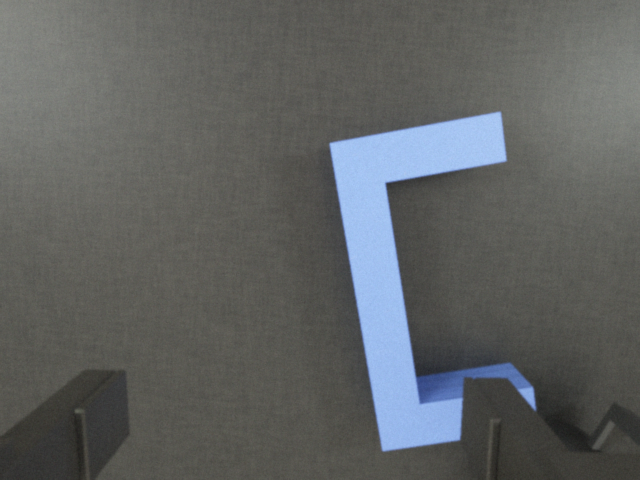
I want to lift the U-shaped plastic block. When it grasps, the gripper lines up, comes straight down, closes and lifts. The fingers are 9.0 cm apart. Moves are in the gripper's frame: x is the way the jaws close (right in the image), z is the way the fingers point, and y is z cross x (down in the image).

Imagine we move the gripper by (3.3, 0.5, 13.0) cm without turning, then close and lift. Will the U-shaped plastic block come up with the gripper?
Yes.

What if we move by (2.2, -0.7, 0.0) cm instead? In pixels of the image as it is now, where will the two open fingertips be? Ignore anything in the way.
(208, 380) and (546, 387)

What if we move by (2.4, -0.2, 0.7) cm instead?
(221, 386) and (540, 393)

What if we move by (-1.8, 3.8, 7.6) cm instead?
(167, 395) and (367, 399)
